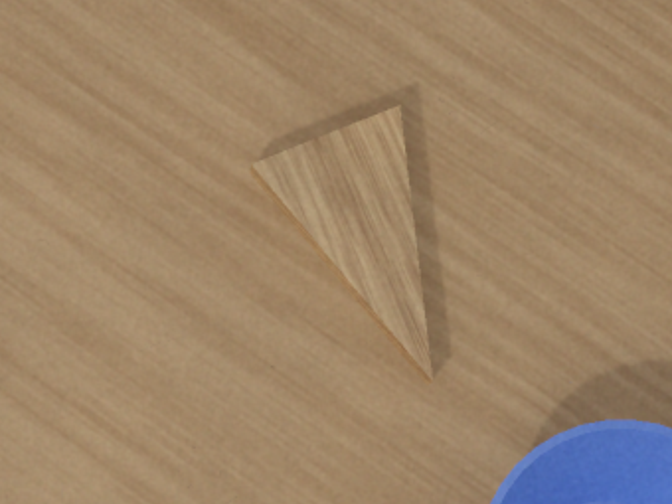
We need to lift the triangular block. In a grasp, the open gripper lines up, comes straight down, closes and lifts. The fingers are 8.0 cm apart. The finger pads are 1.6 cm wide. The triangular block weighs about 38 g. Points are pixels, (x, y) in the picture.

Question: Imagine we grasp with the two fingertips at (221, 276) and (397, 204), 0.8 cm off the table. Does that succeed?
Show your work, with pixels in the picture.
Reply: Way in: a finger hits the triangular block at (393, 182).
Answer: No.
